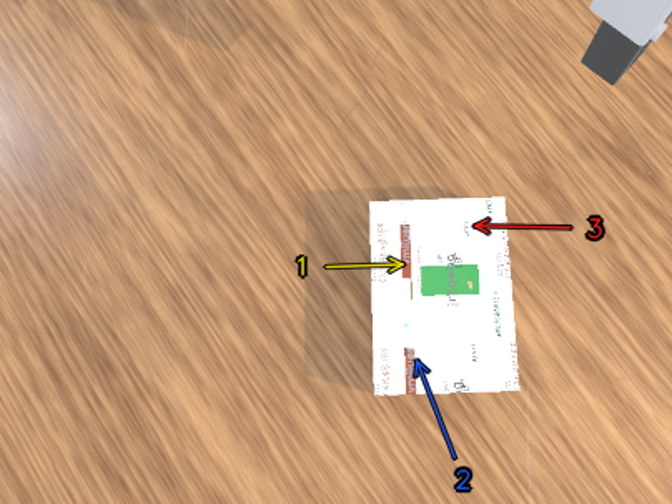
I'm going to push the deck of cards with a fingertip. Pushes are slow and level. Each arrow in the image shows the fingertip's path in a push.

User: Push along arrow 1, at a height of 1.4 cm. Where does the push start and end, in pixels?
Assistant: From [325, 266] to [402, 264]

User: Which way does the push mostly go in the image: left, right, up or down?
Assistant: right

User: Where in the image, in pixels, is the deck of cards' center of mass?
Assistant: [440, 296]

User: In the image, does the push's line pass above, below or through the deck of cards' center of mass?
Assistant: Above it

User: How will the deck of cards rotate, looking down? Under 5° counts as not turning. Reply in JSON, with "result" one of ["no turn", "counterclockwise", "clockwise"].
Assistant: {"result": "clockwise"}
